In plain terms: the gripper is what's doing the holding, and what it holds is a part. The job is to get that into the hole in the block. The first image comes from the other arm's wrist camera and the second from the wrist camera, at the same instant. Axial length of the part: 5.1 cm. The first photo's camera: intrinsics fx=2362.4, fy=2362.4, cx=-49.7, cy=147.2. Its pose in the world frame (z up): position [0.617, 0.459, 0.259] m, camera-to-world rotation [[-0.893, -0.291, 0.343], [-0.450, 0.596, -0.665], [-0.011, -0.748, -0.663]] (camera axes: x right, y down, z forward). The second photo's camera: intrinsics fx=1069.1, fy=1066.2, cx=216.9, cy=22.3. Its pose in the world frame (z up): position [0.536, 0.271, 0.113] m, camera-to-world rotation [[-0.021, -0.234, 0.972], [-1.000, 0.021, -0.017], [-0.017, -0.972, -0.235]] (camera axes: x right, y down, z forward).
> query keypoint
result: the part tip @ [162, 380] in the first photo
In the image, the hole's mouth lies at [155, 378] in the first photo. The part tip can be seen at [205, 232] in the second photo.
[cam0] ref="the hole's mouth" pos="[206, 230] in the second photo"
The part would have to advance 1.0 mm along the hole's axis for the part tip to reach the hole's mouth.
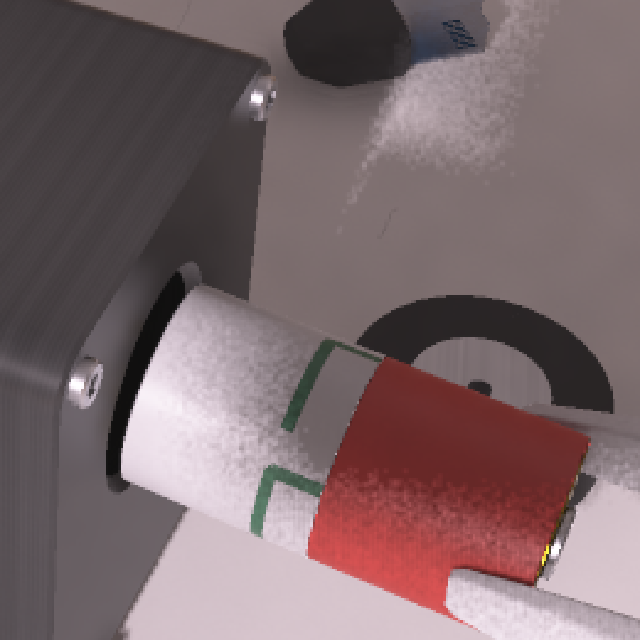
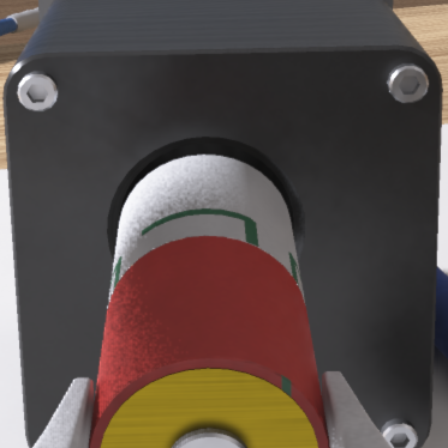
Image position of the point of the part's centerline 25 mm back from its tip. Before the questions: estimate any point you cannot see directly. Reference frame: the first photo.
[352, 458]

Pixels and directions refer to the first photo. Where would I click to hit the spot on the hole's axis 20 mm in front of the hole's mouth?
[307, 431]

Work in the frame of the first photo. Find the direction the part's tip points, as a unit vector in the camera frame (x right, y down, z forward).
[-0.89, -0.35, 0.30]

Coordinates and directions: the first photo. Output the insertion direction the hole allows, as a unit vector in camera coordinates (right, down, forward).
[-0.89, -0.29, 0.34]

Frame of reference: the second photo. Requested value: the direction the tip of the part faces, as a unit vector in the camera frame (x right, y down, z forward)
[-0.02, -0.30, 0.95]

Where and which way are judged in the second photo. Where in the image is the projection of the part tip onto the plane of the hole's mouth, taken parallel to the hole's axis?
[205, 229]

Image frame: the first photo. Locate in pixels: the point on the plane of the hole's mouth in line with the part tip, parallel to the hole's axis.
[154, 378]

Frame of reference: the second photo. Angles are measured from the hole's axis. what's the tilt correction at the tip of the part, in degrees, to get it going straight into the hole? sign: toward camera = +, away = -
-4°

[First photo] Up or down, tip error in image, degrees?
Up 3°

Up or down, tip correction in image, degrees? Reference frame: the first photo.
Down 3°
